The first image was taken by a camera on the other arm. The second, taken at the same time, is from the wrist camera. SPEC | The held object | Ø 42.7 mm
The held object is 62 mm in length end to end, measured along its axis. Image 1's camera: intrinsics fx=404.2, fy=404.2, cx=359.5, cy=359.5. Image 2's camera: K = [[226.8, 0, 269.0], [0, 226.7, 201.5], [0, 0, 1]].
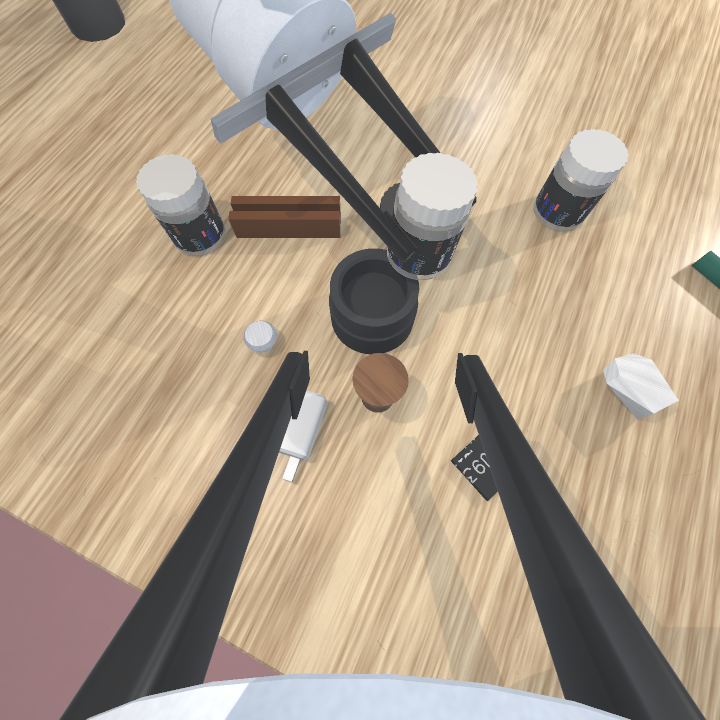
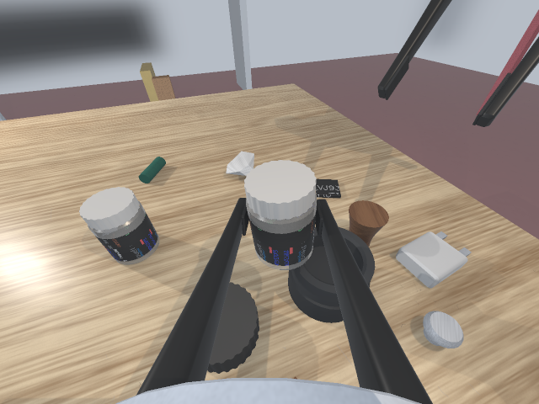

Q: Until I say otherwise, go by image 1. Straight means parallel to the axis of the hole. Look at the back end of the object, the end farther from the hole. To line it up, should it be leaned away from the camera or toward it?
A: Toward it
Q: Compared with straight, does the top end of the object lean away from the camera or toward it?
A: away
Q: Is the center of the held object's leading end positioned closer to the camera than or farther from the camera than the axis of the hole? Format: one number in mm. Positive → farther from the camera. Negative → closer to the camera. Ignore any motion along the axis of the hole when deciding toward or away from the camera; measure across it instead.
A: 25.8
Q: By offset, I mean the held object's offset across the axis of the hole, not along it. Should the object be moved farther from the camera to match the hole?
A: No
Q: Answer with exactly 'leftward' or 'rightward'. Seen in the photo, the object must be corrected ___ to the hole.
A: leftward
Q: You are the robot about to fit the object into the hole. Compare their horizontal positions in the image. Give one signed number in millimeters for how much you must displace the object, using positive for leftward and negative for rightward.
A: +25.4 mm
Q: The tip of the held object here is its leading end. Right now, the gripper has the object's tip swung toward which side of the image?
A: Left
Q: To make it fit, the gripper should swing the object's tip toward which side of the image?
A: Right
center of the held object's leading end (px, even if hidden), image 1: (418, 254)
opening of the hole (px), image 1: (374, 285)
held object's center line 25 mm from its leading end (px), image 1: (425, 229)
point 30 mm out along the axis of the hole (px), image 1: (376, 259)
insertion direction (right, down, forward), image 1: [0.00, 0.35, 0.94]
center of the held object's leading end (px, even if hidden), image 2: (283, 246)
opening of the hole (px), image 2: (332, 255)
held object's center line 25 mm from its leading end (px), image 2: (282, 223)
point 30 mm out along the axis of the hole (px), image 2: (340, 228)
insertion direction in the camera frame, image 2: [0.02, 0.74, 0.67]
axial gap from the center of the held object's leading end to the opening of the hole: 4.0 mm
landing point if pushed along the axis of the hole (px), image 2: (283, 249)
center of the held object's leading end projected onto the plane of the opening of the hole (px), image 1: (417, 258)
